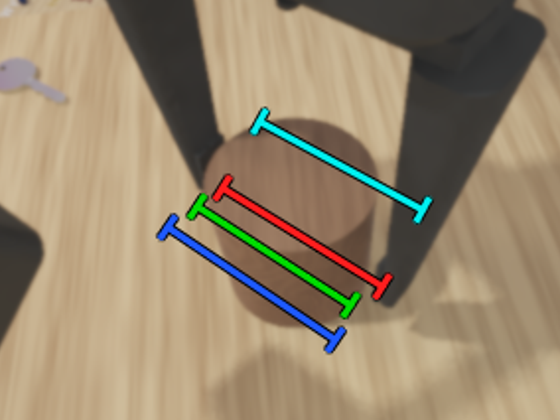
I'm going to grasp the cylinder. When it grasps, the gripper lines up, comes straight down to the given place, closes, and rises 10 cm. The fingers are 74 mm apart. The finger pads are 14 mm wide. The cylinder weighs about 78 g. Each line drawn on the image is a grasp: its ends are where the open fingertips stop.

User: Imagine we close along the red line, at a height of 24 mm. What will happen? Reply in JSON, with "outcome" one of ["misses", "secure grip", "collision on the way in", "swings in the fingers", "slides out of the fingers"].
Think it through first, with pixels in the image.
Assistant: Open fingertips: [222, 188] and [382, 286]
Way in: clear.
The fingers overlap it by 28 mm from their tips.
Width at the pads: 56 mm
Once gripped, the pads press on it head-on.
Weight: about 78 g
Center of mass: [295, 227], 1 mm horizontally from the middle of where it's gripped
The pads can hold that.
Answer: {"outcome": "secure grip"}
